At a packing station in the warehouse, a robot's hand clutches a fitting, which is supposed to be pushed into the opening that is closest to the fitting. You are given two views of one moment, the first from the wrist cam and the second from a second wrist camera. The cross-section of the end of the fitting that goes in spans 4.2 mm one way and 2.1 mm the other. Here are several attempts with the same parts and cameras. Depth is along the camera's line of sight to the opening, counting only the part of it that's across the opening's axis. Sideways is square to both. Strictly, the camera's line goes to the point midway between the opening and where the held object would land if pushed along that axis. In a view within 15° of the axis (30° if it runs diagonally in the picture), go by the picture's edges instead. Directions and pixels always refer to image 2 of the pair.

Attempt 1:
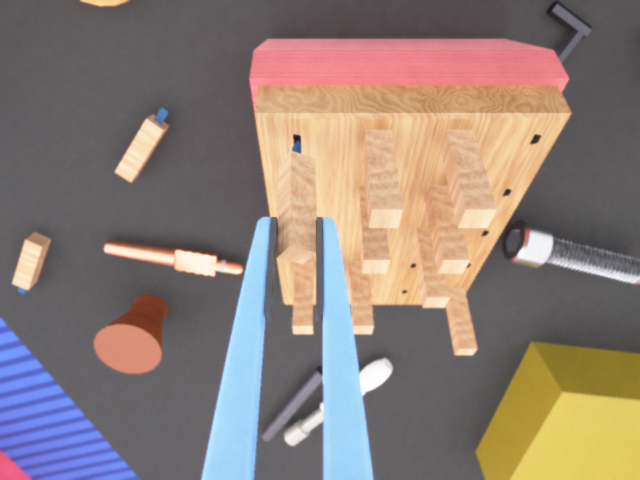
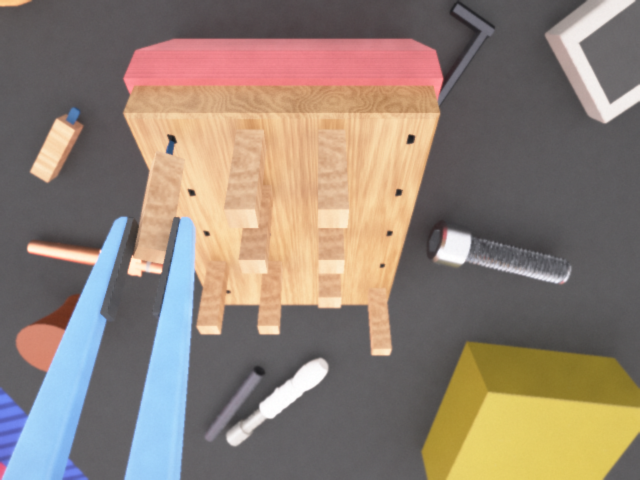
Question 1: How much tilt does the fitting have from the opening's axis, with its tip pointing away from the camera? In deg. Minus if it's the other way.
-6
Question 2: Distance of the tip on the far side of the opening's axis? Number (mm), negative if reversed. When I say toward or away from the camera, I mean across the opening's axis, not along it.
0.0
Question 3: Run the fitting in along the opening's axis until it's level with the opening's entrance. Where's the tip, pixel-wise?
[172, 139]
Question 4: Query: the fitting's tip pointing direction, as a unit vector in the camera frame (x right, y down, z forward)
[-0.02, -0.88, 0.47]

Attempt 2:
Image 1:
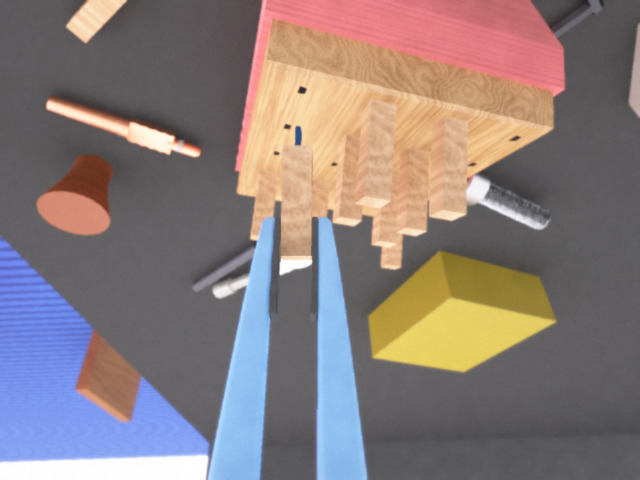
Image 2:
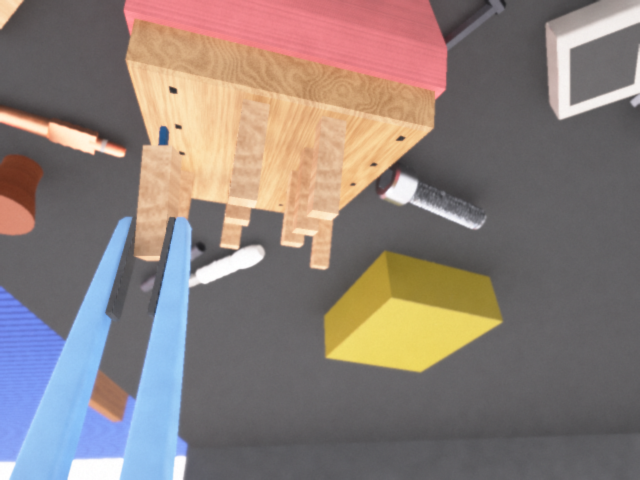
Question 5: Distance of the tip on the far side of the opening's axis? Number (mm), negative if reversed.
-1.8
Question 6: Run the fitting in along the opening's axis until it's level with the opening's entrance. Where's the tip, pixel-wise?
[172, 87]
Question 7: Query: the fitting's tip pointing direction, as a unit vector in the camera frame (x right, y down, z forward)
[0.00, -0.98, 0.19]

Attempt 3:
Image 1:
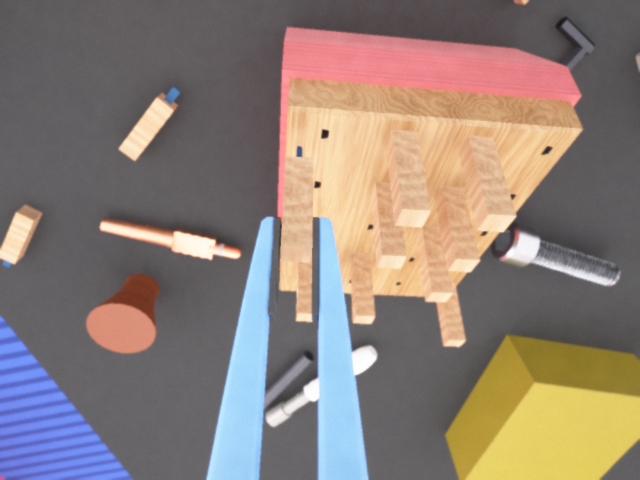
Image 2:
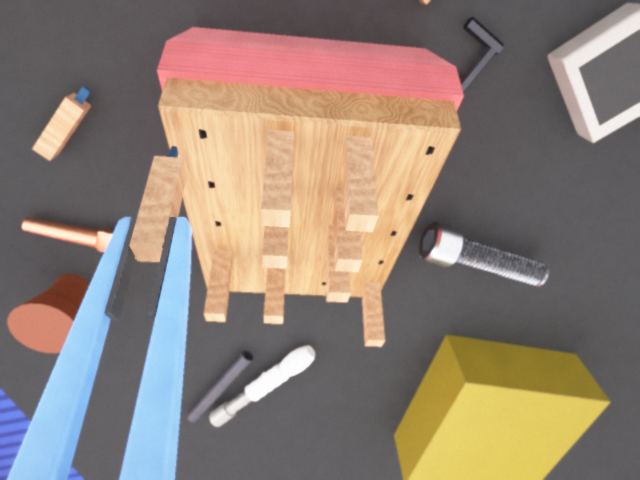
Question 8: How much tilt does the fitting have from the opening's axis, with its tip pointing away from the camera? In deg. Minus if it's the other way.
0
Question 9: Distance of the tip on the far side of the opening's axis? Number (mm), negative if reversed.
+4.5
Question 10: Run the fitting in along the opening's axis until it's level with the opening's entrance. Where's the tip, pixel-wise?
[178, 136]
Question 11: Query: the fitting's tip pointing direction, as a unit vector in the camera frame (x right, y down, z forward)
[0.00, -0.84, 0.54]

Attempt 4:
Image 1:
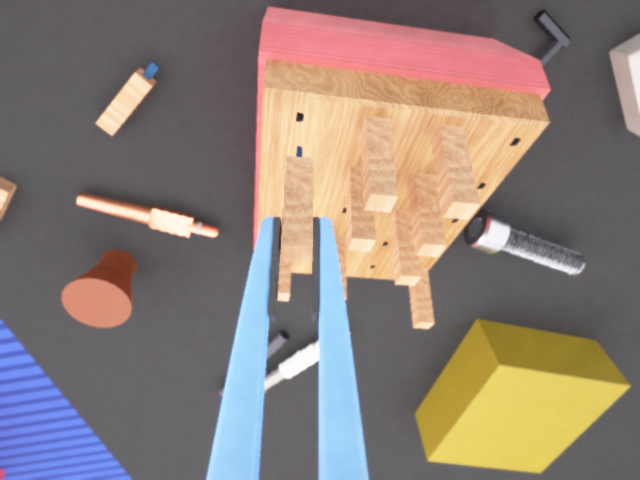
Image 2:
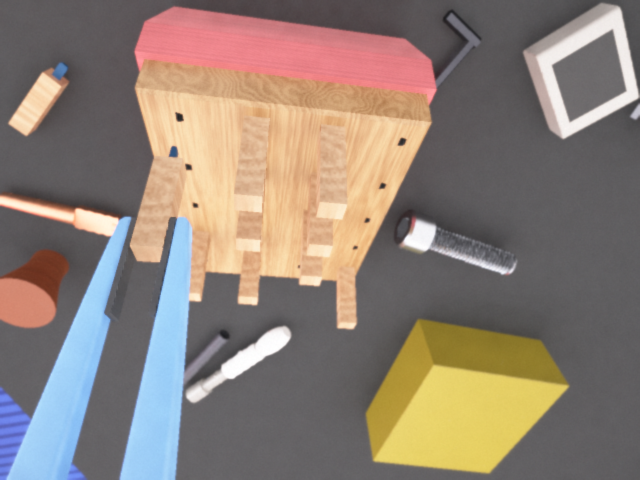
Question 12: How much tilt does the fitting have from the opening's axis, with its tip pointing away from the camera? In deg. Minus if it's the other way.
+2
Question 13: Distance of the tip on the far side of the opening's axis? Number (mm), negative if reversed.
+2.0
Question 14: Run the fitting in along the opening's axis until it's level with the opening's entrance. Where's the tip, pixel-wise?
[181, 121]
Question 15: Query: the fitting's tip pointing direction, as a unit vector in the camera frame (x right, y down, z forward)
[0.00, -0.84, 0.54]

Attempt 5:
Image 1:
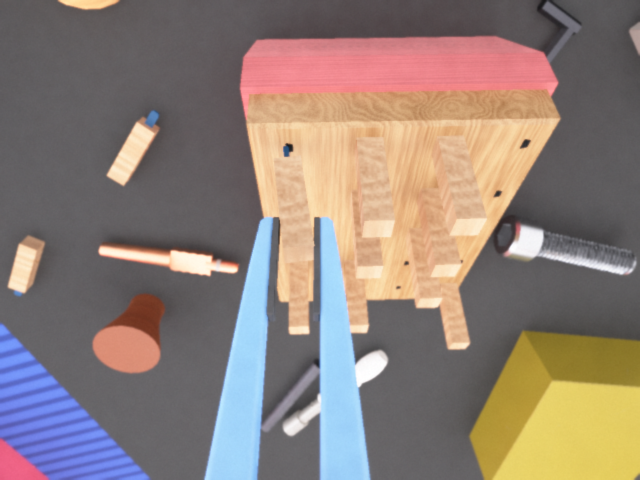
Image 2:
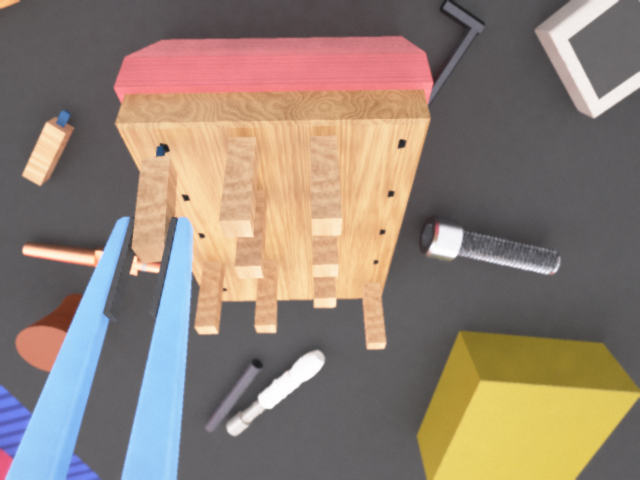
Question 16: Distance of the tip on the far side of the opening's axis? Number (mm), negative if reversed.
+0.6
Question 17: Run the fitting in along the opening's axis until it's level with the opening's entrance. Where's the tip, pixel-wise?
[161, 148]
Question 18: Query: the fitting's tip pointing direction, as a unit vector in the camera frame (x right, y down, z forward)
[-0.13, -0.84, 0.52]

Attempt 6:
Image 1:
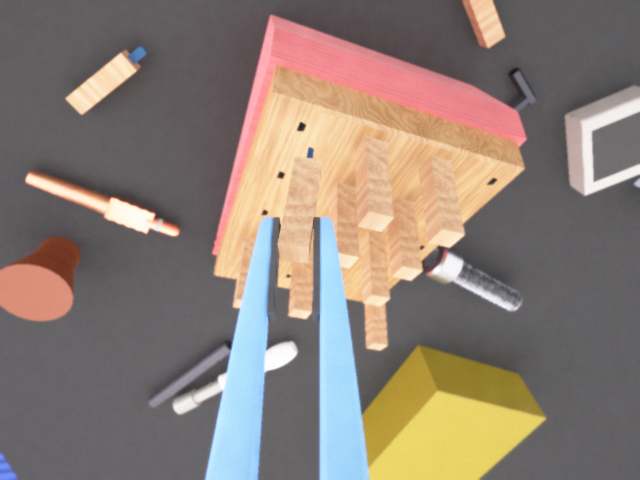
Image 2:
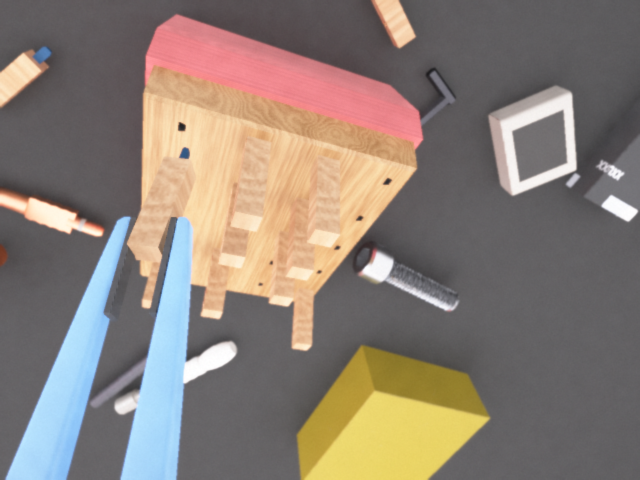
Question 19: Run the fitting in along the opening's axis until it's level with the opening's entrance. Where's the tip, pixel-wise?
[192, 129]
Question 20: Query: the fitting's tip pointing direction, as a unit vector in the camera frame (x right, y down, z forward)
[0.11, -0.83, 0.55]
